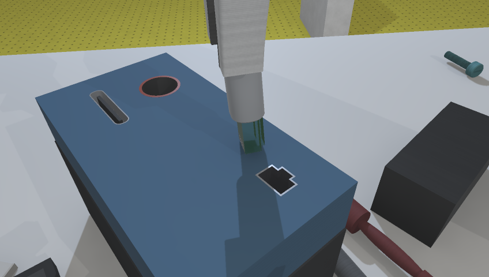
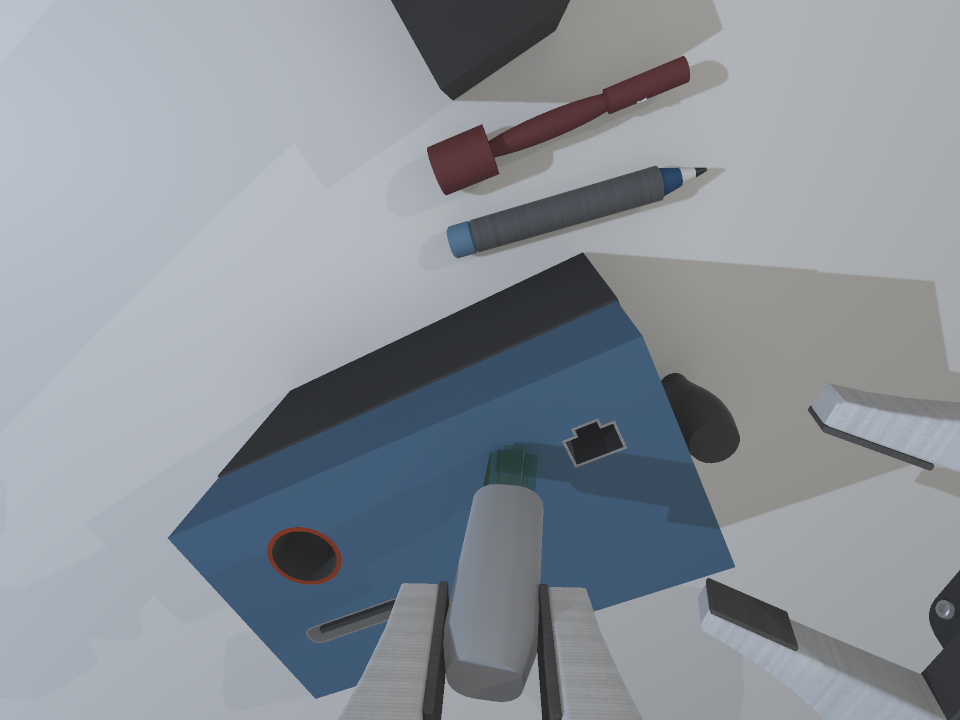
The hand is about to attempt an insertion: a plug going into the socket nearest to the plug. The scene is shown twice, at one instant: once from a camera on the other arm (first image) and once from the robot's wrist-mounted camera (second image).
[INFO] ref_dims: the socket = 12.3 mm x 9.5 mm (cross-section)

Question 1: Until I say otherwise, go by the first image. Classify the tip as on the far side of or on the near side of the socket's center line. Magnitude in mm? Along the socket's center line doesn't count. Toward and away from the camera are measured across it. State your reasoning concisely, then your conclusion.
The first image: tip at (250, 144), socket at (276, 179)
The second image: tip at (513, 463), socket at (594, 444)
Let g be the gap along the axis, d the offset away from the first image's camera, and s the offset to the right in the first image
s ≈ -10.3 mm
In the first image it looks 13.2 mm out along the axis: 0.69 g + 0.73 d + 0.04 s = 13.2
In the second image it looks -0.7 mm out along the axis: 0.56 g - 0.48 d - 0.67 s = -0.7
Solving: g = 1.3 mm, d = 17.4 mm
So: 17.4 mm to the far side

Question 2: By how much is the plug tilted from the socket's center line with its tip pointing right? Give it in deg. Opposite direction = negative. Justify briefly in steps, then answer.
Tip at (250, 144)
20 mm back along its center line: (245, 101)
If it were straight, that would be at (249, 103)
The difference has a component of 4.6 px left
At about 2.72 px/mm, that's 4.6 / 2.72 = 1.7 mm
Its back end leans asin(1.7 / 20) = 5° that way, so its tip points right
So: 5

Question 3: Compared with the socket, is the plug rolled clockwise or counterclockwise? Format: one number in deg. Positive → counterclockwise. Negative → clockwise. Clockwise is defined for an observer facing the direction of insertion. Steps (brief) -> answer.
Across its tip, its midline runs from (239, 147) to (260, 142)
Matched to the socket, that would run from (241, 149) to (258, 140)
So it's rolled about 27° clockwise
So: -27

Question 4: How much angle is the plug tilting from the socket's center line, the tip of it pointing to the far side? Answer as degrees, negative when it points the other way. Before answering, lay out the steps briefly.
If it were straight, the plug would be seen about 49° from end-on
It's seen about 54° from end-on
Its back end leans 54 - 49 = 5° to the far side, so its tip points to the near side
So: -5
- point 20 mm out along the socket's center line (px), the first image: (278, 137)
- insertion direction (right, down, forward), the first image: [0.02, 0.77, 0.64]
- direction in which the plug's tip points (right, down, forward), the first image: [0.10, 0.82, 0.57]
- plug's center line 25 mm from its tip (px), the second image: (503, 540)
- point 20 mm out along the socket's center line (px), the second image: (610, 497)
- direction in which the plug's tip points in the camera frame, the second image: [0.14, -0.44, 0.89]
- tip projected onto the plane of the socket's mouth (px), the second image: (513, 460)
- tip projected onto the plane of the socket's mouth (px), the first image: (250, 147)

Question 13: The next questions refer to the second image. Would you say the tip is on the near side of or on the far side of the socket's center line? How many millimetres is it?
1.0 mm to the far side

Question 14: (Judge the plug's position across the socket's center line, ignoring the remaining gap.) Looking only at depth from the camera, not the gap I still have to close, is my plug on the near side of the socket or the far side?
It's on the far side.

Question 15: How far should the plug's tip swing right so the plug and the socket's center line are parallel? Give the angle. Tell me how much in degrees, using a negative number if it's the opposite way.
-7

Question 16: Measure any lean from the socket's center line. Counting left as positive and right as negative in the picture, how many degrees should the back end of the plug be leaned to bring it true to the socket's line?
-7°
